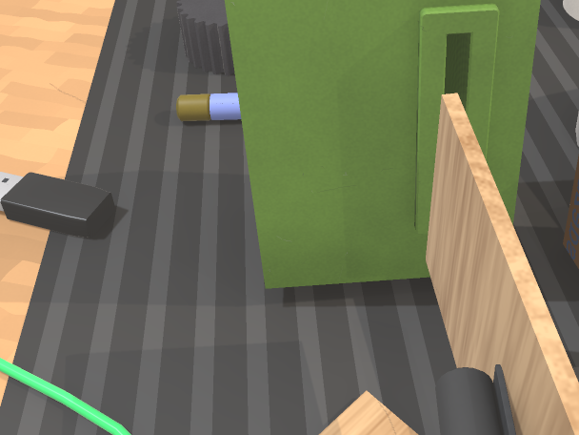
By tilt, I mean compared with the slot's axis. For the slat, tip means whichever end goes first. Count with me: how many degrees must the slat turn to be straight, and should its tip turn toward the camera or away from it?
6.7 degrees, away from the camera.
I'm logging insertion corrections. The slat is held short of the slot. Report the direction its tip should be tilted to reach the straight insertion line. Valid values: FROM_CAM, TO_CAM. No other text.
FROM_CAM
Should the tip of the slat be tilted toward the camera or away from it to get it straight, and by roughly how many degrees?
Away from the camera, 6.7°
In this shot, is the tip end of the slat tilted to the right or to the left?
It's tilted to the left.
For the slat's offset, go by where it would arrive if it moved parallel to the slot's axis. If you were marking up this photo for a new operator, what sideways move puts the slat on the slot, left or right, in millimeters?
Right, 6 mm
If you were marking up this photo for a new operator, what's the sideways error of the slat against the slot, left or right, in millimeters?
Left, 6 mm
